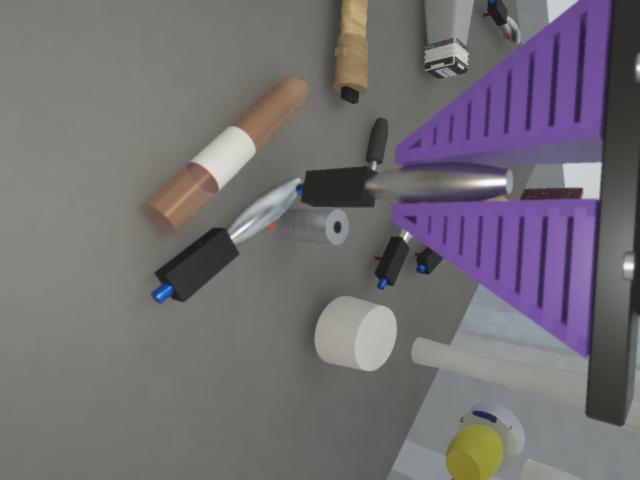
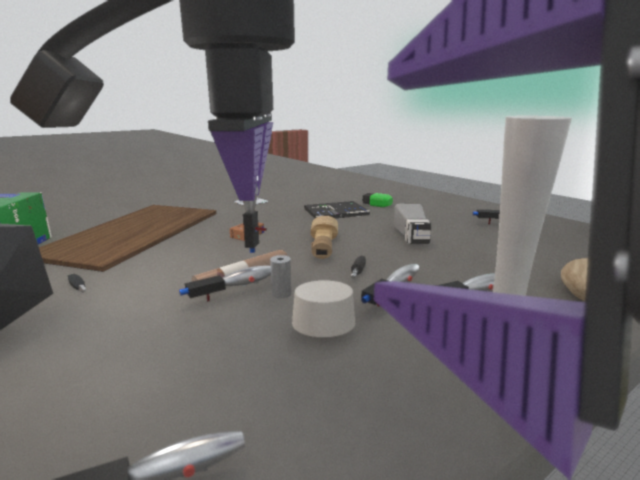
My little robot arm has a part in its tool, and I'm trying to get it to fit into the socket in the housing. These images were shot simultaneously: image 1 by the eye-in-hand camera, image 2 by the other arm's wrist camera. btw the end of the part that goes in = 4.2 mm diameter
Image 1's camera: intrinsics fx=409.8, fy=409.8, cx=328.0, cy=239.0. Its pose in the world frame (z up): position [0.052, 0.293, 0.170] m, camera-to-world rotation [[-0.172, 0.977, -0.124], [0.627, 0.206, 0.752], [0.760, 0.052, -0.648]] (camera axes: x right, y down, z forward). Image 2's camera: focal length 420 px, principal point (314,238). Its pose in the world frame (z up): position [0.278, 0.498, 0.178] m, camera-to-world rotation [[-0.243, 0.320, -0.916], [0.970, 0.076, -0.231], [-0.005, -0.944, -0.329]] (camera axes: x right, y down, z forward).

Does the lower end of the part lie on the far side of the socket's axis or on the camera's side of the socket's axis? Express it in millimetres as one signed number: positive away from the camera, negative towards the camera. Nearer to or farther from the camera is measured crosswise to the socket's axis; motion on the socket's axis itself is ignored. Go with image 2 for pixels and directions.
15.5
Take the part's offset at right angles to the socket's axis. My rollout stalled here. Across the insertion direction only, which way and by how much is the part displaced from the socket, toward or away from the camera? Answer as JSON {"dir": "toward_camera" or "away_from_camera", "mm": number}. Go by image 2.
{"dir": "away_from_camera", "mm": 15.5}
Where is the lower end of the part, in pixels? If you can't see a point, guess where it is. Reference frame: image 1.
(299,189)
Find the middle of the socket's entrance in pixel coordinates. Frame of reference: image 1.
(337,227)
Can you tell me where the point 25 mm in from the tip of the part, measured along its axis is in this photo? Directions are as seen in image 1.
(359,187)
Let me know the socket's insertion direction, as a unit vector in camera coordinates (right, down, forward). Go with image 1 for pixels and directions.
[-0.76, -0.05, 0.65]
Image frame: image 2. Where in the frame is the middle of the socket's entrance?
(280,259)
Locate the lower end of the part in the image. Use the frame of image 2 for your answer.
(252,252)
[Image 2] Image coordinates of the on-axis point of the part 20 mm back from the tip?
(251,225)
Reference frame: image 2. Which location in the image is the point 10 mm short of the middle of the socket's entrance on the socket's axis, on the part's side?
(279,245)
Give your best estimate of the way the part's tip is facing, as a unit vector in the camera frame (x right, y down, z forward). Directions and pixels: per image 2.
[0.00, 0.94, 0.33]
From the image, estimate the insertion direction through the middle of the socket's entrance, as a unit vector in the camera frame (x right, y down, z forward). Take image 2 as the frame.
[0.00, 0.94, 0.33]
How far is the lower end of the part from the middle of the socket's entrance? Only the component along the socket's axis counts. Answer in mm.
0.1 mm
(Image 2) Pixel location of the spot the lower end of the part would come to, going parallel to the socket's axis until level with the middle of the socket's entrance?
(252,252)
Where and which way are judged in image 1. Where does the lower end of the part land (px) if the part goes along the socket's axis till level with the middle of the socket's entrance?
(299,189)
